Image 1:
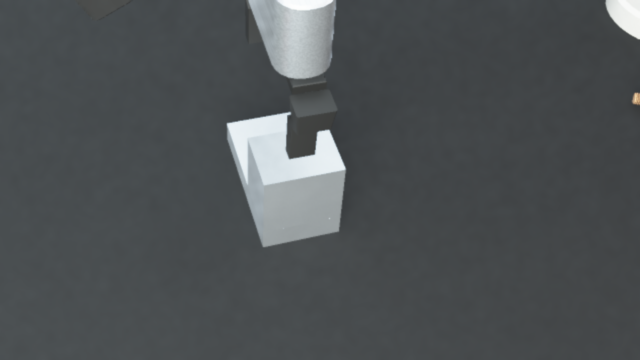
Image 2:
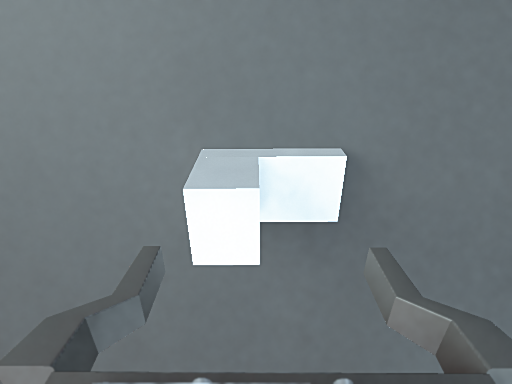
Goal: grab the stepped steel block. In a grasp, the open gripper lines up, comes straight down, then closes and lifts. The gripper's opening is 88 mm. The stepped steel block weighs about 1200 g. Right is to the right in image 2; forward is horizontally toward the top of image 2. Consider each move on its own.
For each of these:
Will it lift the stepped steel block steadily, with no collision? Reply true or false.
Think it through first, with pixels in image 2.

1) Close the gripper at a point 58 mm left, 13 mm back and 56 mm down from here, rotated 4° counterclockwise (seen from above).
Open fingertips: (98, 219) and (239, 213)
Their height above the table: 35 mm
Way in: a finger hits the stepped steel block at (236, 225).
Answer: false

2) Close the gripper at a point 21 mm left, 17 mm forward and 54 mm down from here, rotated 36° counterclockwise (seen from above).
Open fingertips: (168, 211) and (291, 130)
Their height above the table: 37 mm
Way in: clear.
The fingers overlap it by 22 mm from their tips.
They meet a corner or a slope.
That's too steep for friction to hold.
Answer: false

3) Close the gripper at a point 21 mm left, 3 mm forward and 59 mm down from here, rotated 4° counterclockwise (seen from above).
Open fingertips: (154, 194) and (299, 187)
Their height above the table: 32 mm
Way in: clear.
The fingers overlap it by 27 mm from their tips.
Width at the pads: 38 mm
Once gripped, the pads press on it head-on.
Weight: about 1200 g
Center of mass: (248, 197), 17 mm horizontally from the middle of where it's gripped
The pads can hold that.
Answer: true
